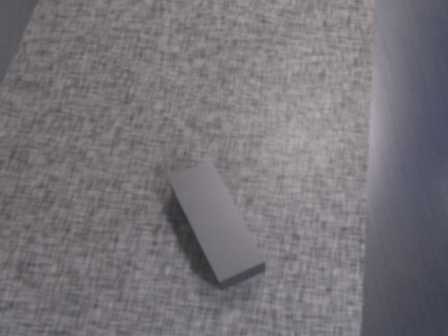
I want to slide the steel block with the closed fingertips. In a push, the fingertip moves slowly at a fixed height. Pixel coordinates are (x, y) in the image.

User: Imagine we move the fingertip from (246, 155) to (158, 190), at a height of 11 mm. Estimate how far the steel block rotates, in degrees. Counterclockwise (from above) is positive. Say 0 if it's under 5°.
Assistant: 47
